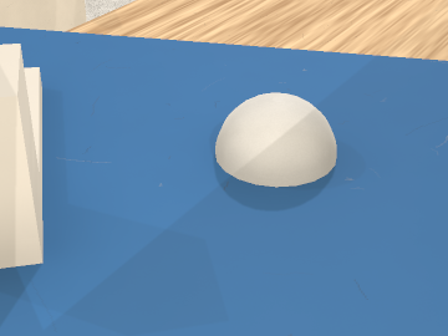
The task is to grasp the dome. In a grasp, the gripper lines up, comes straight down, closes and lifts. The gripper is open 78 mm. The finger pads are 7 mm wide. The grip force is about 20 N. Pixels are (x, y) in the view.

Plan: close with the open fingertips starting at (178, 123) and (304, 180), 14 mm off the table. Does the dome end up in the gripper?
No
